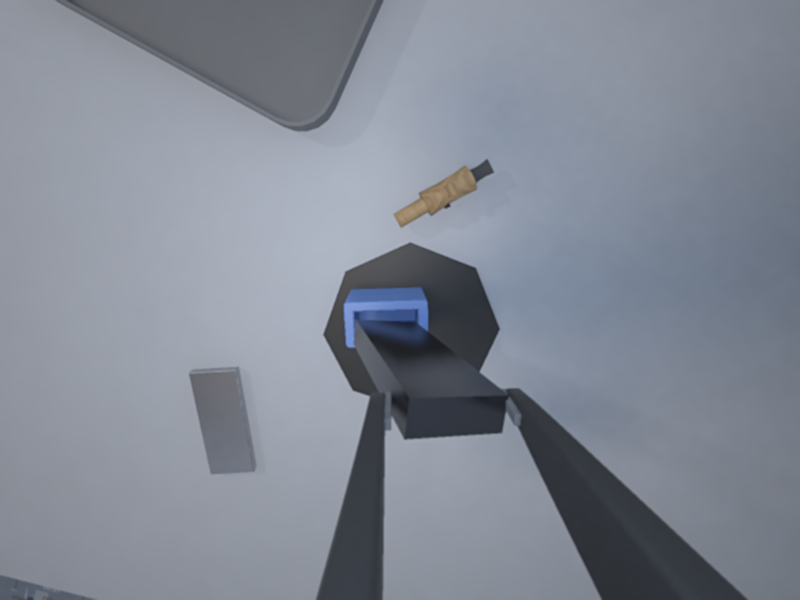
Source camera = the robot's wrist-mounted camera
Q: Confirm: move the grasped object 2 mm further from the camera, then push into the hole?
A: Not yet. That move goes the wrong way. Swing the grasped object's rear end 15° to the left and 3° further from the camera, pivoting on its tip. Twist it 8° anticlockwise, as seen from its rear end. Move the grasped object 2 mm nearer to the camera. Then slide it straight in.
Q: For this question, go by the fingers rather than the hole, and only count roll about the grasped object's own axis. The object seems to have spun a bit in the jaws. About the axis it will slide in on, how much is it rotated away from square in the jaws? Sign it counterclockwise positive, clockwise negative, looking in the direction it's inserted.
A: -8°
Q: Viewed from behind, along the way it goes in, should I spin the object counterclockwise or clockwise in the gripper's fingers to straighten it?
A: counterclockwise
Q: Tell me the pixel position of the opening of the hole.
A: (386, 324)
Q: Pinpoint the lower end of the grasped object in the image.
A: (385, 332)
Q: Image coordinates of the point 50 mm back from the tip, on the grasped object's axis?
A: (407, 358)
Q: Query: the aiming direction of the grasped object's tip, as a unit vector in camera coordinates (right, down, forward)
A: [-0.28, -0.20, 0.94]
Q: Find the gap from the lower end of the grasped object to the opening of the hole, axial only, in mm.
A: 10 mm
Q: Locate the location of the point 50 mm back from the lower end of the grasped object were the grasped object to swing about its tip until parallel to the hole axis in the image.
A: (383, 363)
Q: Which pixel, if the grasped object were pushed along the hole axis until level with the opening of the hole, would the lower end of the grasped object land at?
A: (385, 327)
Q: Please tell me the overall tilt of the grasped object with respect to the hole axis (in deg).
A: 15°
